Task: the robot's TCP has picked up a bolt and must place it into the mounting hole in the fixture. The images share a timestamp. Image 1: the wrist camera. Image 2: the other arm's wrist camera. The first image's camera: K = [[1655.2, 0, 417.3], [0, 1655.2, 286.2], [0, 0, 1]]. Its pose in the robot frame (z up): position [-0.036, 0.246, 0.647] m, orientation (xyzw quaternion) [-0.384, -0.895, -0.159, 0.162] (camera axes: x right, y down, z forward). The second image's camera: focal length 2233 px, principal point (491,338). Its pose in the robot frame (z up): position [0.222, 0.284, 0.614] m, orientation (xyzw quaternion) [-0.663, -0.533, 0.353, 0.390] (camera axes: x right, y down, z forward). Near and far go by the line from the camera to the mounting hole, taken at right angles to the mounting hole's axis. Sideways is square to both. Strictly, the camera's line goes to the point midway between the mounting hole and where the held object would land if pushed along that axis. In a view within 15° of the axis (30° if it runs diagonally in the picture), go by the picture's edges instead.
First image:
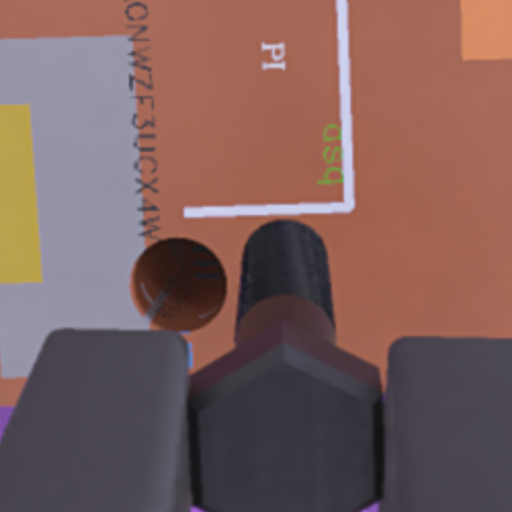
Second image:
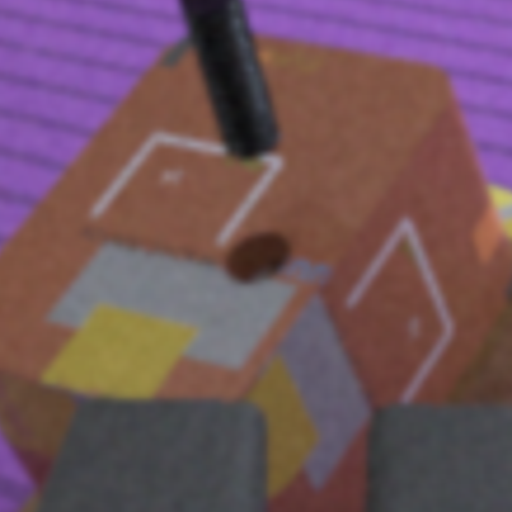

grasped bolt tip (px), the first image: (284,259)
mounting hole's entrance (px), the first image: (178,285)
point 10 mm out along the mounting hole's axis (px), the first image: (165,306)
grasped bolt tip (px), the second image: (253,142)
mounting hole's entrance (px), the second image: (257,257)
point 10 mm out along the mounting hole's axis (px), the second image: (232,203)
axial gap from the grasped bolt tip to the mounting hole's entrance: 9.8 mm
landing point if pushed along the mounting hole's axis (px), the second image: (276,194)
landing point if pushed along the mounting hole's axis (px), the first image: (290,242)
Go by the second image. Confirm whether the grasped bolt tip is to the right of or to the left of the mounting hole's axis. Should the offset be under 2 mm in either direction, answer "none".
right
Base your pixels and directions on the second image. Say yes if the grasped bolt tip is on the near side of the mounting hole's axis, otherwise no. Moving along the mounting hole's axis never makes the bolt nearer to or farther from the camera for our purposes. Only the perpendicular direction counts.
no
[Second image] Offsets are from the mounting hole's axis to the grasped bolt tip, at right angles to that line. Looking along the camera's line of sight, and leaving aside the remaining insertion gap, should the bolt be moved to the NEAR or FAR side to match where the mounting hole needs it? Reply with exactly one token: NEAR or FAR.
NEAR
